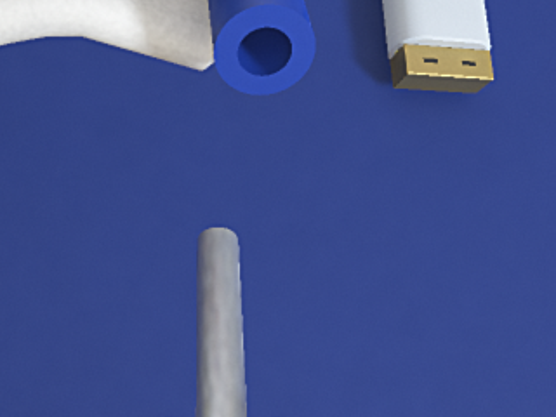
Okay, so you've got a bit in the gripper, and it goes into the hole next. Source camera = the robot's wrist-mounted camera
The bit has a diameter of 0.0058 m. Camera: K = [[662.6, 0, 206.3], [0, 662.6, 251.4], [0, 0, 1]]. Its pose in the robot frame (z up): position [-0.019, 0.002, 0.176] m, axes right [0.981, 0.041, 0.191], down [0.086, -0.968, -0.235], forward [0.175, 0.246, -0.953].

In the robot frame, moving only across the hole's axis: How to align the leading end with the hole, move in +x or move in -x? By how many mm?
-x, 0.6 mm
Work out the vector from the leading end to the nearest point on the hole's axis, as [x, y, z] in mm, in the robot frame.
[-0.6, 13.4, 25.7]
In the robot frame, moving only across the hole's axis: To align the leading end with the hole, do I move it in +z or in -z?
+z
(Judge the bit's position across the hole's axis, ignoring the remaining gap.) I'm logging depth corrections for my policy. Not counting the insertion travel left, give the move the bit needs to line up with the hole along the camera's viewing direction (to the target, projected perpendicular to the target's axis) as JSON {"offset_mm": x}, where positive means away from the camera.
{"offset_mm": -27.7}
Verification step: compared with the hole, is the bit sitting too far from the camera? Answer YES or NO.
YES
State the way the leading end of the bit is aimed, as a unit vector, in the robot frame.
[0.05, 0.89, -0.45]
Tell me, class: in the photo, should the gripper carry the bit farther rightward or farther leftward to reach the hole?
It should carry it farther rightward.
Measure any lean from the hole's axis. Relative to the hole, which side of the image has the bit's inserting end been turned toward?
Right
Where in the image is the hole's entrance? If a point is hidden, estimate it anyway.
[264, 52]
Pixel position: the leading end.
[217, 238]
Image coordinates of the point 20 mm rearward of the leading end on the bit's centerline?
[220, 360]
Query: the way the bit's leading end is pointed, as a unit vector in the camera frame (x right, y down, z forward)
[-0.01, -0.75, 0.66]
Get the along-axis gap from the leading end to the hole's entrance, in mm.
1.2 mm
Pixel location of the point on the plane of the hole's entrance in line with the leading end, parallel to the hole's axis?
[216, 232]
